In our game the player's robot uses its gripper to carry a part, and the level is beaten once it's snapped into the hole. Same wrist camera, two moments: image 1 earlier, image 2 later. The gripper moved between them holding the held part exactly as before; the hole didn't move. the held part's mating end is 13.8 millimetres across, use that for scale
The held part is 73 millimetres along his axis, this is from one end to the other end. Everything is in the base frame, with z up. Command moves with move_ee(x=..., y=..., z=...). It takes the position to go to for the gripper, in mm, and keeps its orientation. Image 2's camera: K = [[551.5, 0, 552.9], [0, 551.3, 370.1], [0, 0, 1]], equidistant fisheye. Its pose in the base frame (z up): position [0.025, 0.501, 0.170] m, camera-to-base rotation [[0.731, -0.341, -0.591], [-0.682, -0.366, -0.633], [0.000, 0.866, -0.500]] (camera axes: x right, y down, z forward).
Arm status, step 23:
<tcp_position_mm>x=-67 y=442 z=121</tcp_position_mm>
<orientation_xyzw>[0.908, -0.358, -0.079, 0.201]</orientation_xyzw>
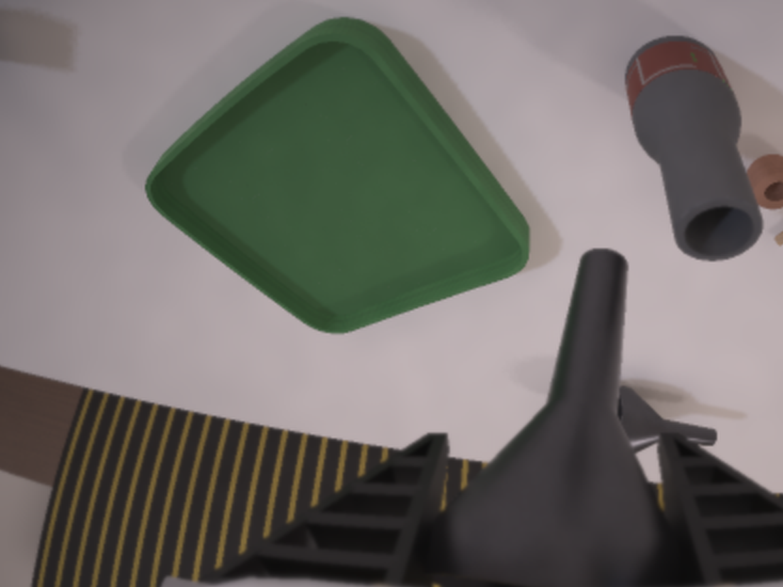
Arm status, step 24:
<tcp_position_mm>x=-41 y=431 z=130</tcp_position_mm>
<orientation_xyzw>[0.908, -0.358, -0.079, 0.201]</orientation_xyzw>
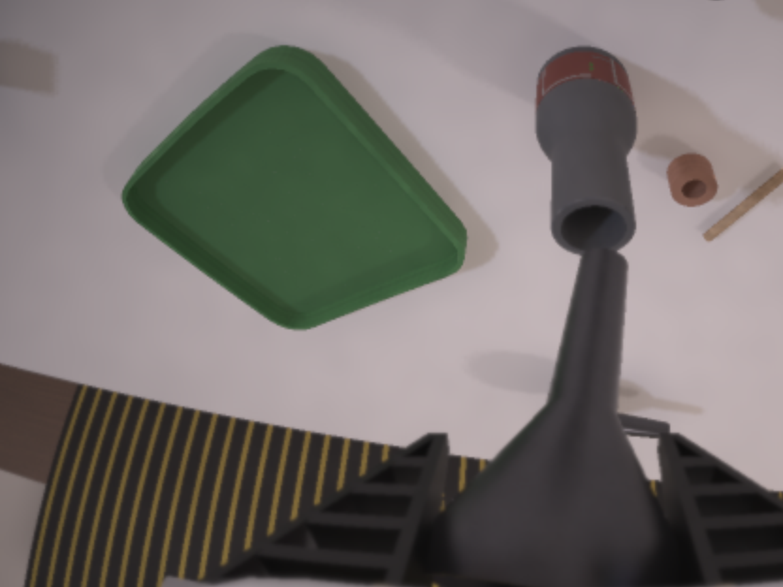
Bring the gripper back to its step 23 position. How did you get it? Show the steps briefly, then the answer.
Now at x=-41 y=431 z=130
Move by x=-26 y=11 z=-9
x: -41 - 26 = -67
y: 431 + 11 = 442
z: 130 - 9 = 121
Answer: move_ee(x=-67, y=442, z=121)
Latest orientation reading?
[0.908, -0.358, -0.079, 0.201]
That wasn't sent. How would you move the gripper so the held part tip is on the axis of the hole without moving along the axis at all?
move_ee(x=-42, y=432, z=130)
